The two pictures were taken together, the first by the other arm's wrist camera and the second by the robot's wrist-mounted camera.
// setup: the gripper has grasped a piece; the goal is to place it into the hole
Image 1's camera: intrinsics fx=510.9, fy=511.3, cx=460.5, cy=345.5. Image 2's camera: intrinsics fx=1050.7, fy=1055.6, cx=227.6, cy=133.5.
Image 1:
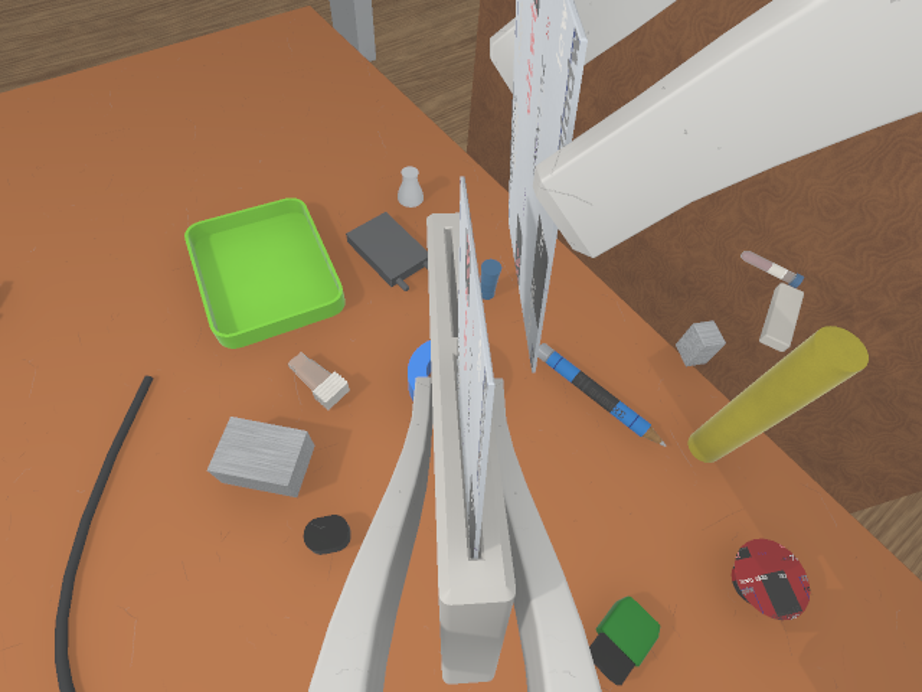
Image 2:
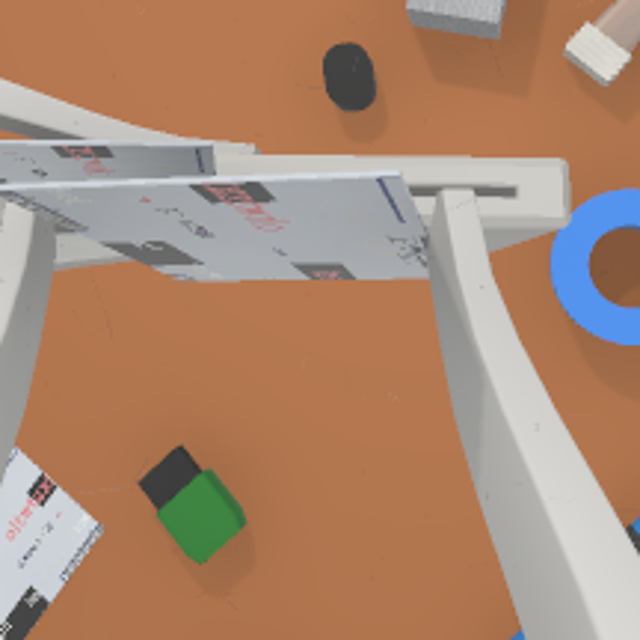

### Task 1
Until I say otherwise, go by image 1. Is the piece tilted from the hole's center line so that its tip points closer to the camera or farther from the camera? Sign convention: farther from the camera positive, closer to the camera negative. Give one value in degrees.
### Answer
+14.9
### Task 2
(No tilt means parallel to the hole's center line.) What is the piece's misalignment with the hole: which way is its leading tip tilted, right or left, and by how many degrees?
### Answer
Right, 2.9 degrees
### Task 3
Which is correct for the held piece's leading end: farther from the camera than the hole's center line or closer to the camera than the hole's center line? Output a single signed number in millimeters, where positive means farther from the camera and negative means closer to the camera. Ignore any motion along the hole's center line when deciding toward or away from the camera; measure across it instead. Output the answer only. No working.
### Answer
-13.8
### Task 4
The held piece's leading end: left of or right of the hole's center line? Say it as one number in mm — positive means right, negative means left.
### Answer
+20.9
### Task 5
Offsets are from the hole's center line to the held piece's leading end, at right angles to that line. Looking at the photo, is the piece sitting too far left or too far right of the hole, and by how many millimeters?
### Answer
Too far right, 20.9 mm
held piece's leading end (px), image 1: (520, 289)
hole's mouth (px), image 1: (452, 275)
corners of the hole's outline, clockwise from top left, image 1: (445, 227), (451, 227), (461, 335), (453, 335)
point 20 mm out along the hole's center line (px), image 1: (452, 220)
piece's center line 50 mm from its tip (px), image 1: (531, 144)
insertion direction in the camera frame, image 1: [-0.02, 0.70, 0.71]
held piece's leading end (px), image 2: (309, 277)
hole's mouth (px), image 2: (385, 190)
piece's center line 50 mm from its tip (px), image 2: (250, 232)
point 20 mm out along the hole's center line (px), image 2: (399, 176)
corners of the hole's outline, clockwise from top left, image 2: (255, 183), (516, 186), (516, 197), (255, 193)
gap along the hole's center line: 6.8 mm
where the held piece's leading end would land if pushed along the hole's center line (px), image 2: (307, 279)
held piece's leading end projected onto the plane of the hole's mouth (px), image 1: (518, 307)
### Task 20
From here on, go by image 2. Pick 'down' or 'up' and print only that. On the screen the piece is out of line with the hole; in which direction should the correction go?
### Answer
up
